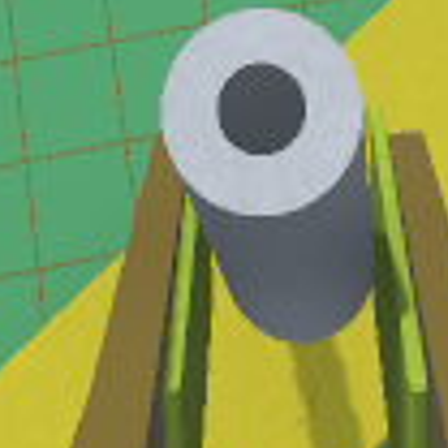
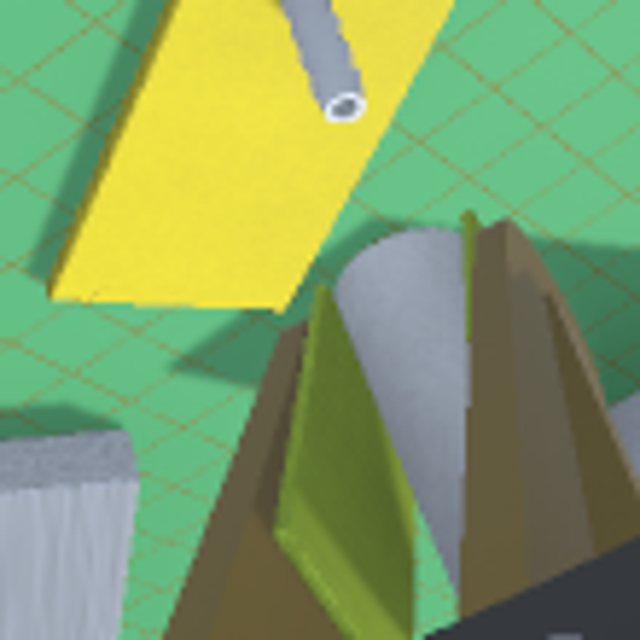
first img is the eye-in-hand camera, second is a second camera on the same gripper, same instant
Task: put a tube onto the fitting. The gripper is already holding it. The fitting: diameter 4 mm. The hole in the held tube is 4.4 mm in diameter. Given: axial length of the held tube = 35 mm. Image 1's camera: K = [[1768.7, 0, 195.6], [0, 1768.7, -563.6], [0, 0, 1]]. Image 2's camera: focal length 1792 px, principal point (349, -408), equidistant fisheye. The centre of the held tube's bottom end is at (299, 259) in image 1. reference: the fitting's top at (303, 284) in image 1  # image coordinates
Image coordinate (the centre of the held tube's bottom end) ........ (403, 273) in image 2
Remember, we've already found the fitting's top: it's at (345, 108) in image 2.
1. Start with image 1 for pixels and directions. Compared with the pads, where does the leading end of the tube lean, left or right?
Right
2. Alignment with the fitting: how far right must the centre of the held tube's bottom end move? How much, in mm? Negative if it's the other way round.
0.1
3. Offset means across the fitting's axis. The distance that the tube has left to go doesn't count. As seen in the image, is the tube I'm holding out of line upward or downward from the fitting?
downward
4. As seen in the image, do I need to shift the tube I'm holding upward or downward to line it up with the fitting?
upward
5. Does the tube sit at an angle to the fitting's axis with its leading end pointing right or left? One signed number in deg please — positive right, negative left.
2.3
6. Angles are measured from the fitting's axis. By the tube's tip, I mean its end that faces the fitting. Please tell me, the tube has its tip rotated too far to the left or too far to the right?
Too far to the right.
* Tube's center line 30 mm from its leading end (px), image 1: (268, 135)
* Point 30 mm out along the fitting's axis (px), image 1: (297, 183)
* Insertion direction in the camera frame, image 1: [0.06, 0.59, 0.81]
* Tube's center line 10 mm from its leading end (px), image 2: (453, 386)
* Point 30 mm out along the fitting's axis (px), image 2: (469, 433)
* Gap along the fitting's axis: 17.3 mm
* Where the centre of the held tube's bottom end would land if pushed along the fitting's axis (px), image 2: (336, 96)
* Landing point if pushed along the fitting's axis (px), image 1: (302, 309)
